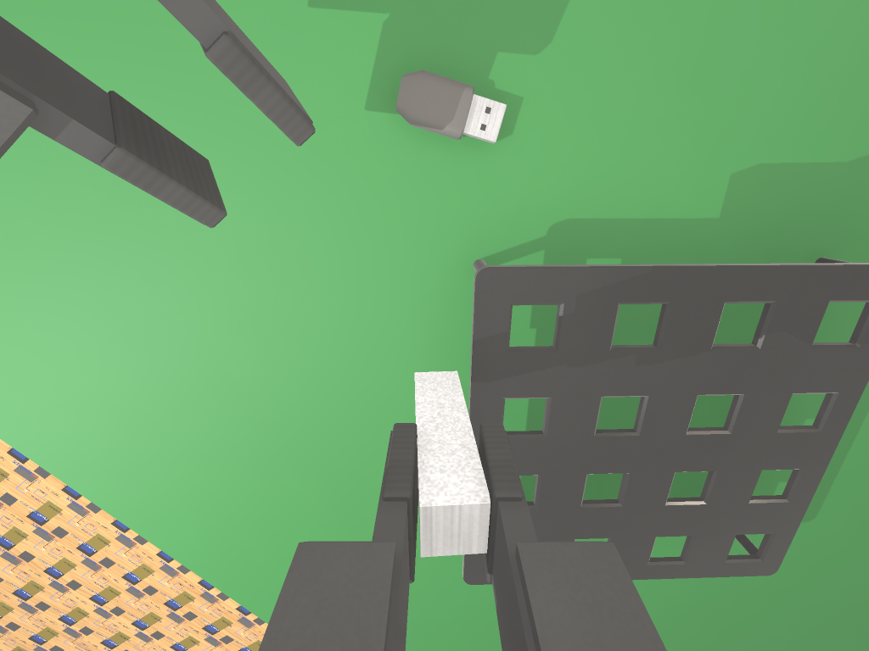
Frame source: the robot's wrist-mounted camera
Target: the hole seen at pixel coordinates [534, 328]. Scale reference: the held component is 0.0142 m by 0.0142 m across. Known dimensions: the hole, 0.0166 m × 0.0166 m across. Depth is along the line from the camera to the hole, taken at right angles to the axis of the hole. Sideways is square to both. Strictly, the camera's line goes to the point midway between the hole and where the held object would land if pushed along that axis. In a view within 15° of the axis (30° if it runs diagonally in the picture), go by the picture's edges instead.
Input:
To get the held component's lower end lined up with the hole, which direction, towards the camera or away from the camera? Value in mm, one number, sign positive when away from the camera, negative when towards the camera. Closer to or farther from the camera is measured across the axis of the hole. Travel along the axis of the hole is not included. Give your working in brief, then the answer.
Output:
Tip at (435, 390), hole at (534, 328)
Gap along the axis ≈ 10.8 mm
Pushed straight in, it lands at (434, 374)
Its miss has a component of 10.9 px away from the camera
Scale that way ≈ 2.51 px/mm
Offset = 10.9 / 2.51 = 4.3 mm
So: -4.3
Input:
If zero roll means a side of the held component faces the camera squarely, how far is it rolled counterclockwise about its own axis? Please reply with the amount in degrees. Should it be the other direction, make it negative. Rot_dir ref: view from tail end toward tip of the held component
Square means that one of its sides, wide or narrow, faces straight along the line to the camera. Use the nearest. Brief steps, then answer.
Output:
Across its tip, its midline runs from (414, 390) to (456, 389)
Square to the camera, that would run from (415, 392) to (456, 387)
So it's rolled about 7° clockwise
So: -7
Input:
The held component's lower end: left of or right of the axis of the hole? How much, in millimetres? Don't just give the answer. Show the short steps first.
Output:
Tip at (435, 390), hole at (534, 328)
Gap along the axis ≈ 10.8 mm
Pushed straight in, it lands at (434, 374)
Its miss has a component of 109.6 px left
Scale that way ≈ 2.81 px/mm
Offset = 109.6 / 2.81 = 39.0 mm
So: Left, 39.0 mm
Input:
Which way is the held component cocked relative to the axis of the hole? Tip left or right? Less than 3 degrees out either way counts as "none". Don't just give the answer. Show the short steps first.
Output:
Tip at (435, 390)
50 mm back along its center line: (452, 512)
If it were straight, that would be at (444, 511)
The difference has a component of 7.6 px right
At about 4.58 px/mm, that's 7.6 / 4.58 = 1.7 mm
Its tail end leans asin(1.7 / 50) = 2° that way, so its tip points left
So: none
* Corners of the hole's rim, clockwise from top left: (513, 306), (561, 305), (555, 349), (509, 350)
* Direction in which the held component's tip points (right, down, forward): [-0.07, -0.36, 0.93]
